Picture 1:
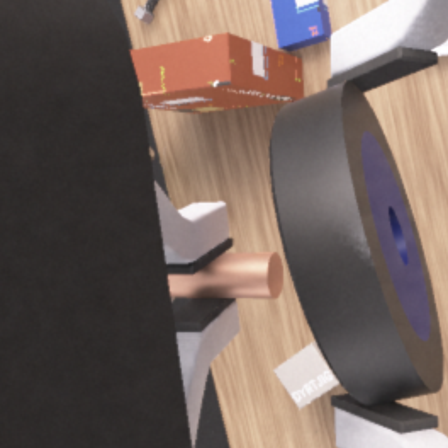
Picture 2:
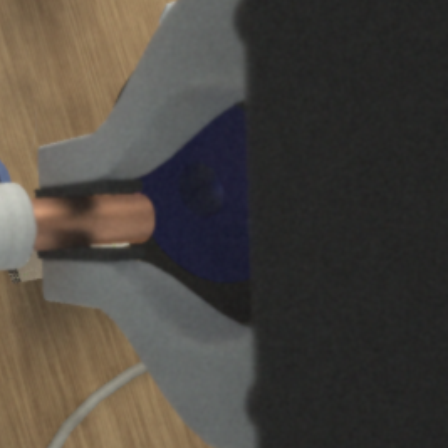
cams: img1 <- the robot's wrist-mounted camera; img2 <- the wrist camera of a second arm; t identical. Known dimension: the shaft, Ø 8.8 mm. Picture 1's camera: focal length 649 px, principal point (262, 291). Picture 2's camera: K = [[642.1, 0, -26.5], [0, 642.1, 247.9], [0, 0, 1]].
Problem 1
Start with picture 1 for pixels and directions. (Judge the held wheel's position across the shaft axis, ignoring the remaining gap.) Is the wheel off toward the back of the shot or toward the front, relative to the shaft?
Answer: Toward the front

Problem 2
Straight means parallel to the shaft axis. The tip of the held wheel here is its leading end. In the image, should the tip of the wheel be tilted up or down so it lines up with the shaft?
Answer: up

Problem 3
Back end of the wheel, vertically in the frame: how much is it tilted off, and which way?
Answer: 15°, up

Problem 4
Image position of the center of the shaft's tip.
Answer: (275, 275)

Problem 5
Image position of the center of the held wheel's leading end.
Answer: (333, 254)

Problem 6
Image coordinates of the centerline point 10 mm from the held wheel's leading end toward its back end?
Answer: (387, 238)

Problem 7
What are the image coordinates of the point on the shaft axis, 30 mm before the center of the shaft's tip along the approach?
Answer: (437, 275)

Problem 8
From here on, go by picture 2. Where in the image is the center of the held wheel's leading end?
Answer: (200, 190)

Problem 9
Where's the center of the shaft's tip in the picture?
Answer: (139, 218)

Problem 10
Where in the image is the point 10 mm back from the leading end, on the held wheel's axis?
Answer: (236, 176)

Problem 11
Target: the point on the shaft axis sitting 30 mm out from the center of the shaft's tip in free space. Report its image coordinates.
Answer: (264, 210)

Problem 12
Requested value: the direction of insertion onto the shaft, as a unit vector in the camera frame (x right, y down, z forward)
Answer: [-0.93, 0.07, -0.37]

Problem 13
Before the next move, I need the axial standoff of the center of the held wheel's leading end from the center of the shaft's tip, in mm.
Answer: 12.4 mm

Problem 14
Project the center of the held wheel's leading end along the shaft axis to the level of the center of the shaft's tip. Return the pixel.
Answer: (145, 192)

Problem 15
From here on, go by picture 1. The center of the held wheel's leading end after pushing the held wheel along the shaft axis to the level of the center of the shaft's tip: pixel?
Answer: (269, 255)

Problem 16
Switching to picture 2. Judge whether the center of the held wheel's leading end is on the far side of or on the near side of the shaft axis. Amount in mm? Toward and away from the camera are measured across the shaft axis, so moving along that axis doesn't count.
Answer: Near side, 2.1 mm

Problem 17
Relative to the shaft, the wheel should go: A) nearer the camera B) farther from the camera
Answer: B
